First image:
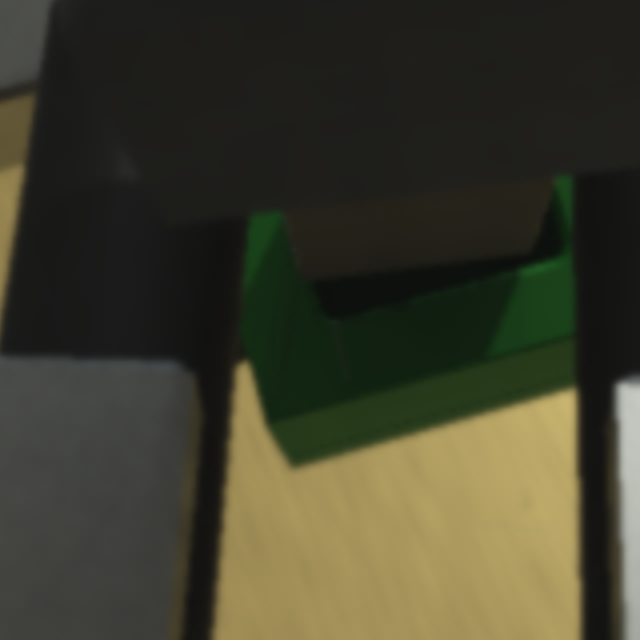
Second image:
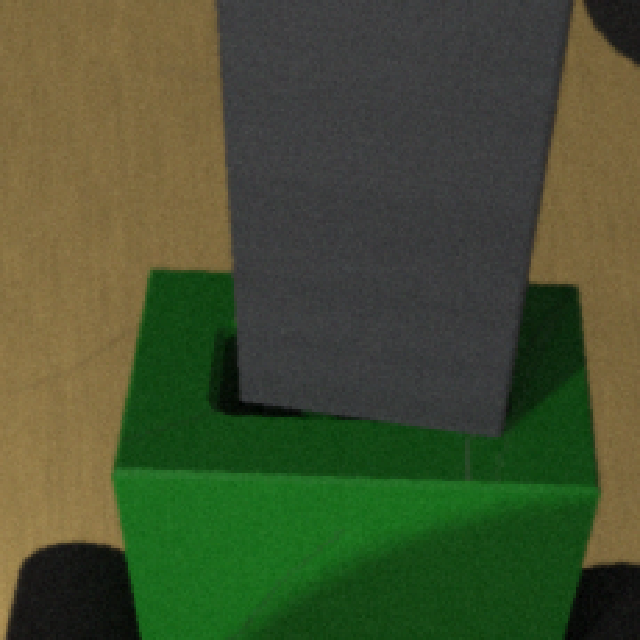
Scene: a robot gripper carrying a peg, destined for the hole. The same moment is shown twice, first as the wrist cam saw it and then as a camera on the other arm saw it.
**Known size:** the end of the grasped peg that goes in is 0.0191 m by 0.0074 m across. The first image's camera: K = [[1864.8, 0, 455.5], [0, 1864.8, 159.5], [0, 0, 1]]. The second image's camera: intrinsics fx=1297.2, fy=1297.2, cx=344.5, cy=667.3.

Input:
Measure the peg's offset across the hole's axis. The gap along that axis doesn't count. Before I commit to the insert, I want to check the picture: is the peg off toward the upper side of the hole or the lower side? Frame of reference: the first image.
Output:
It's off toward the upper side in the picture.
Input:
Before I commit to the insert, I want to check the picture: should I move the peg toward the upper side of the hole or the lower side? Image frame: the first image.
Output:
Move it toward the lower side in the picture.
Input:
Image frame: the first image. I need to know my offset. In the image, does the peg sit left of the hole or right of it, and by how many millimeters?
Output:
Left of it, 1.7 mm
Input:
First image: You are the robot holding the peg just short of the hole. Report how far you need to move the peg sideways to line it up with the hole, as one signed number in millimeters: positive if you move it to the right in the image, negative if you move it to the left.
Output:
+1.7 mm
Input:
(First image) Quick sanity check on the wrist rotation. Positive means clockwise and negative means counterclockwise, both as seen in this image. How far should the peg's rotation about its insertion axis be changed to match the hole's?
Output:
-8.3°
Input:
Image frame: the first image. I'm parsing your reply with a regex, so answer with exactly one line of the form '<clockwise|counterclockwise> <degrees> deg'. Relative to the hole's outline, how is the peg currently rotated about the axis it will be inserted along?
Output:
clockwise 8.3 deg
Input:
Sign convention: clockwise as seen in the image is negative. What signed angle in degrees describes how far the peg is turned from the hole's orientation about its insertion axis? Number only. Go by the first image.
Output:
-8.3
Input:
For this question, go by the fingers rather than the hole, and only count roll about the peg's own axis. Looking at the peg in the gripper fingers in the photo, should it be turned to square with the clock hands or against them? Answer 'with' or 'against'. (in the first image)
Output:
with
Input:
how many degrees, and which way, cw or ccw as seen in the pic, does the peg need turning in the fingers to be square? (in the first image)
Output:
9.2° cw
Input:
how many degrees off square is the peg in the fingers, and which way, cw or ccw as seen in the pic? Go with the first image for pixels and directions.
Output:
9.2° ccw
